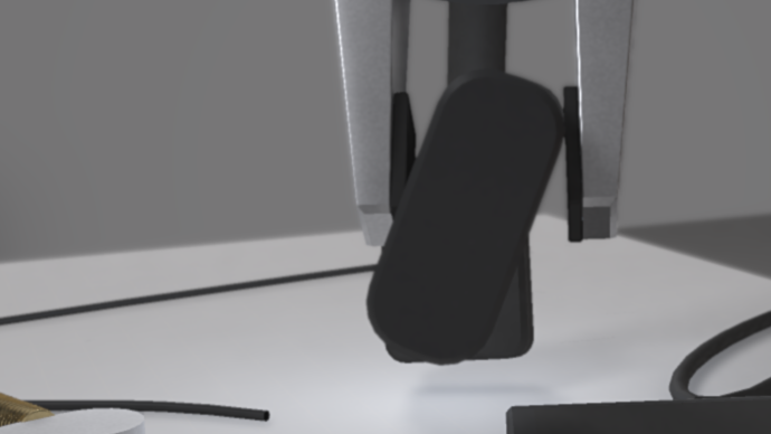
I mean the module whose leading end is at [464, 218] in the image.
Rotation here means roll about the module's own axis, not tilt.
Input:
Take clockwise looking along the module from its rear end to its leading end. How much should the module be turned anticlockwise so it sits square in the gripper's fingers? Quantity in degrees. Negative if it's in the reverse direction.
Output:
-22.7
